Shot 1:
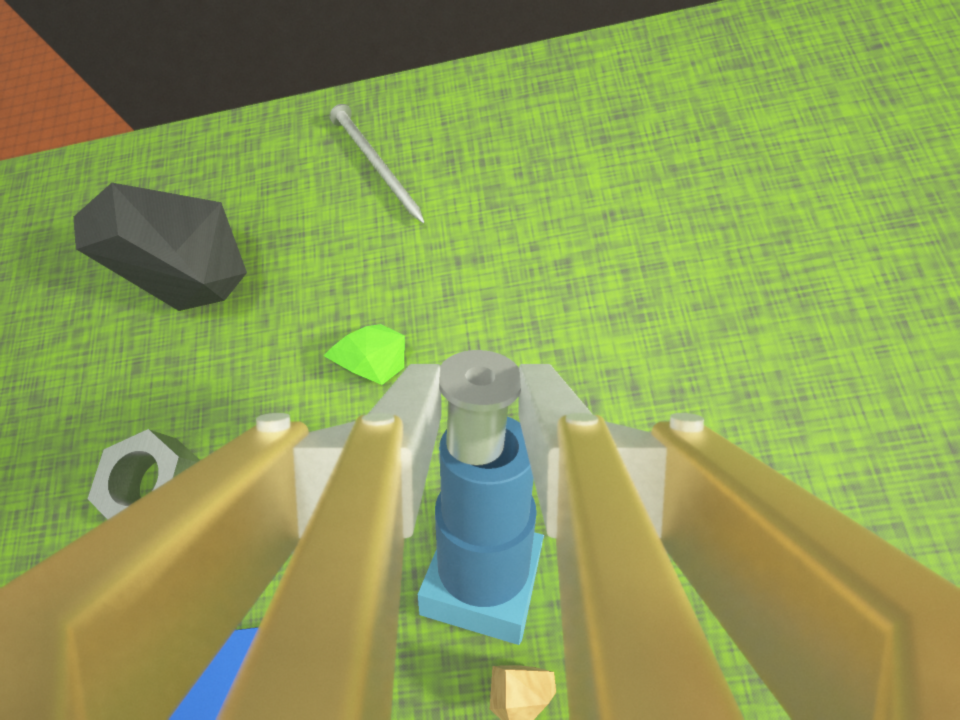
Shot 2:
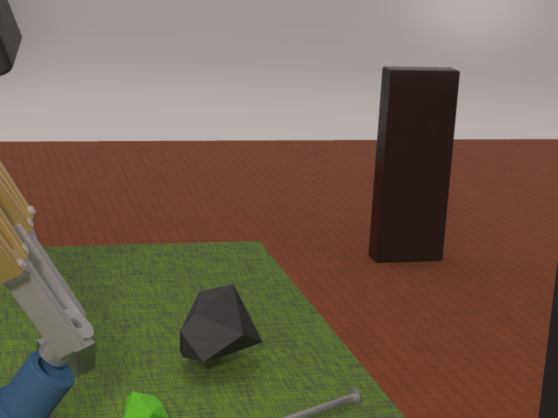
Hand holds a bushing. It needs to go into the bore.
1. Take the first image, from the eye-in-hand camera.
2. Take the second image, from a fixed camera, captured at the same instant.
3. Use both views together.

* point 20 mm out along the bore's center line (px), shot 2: (74, 339)
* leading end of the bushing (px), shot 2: (52, 356)
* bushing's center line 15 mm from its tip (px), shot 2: (67, 334)
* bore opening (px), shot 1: (487, 445)
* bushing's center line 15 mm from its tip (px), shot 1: (478, 400)
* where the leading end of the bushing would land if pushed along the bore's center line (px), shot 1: (474, 453)
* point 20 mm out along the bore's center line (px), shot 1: (490, 388)
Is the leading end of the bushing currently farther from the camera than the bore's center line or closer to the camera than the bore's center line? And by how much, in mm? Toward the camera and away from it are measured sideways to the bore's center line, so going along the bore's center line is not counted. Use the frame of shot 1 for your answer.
3.1 mm closer
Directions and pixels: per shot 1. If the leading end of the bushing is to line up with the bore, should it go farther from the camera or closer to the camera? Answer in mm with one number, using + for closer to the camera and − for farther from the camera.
-3.1
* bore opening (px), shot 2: (52, 368)
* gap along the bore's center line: 4.0 mm
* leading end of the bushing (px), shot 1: (475, 442)
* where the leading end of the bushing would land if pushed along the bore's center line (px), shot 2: (47, 361)
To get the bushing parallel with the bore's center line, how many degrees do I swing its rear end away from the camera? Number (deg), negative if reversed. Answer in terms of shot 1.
0.7
